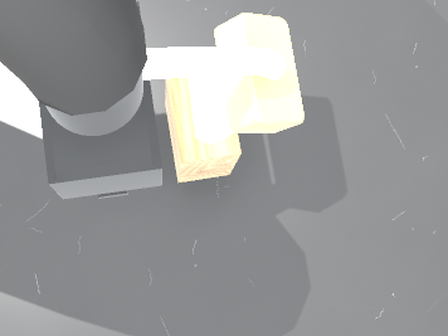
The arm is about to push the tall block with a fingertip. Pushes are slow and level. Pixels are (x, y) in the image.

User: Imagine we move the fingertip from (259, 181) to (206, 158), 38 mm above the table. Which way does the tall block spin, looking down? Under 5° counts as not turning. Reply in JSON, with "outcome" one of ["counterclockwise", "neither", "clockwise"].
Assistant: {"outcome": "clockwise"}
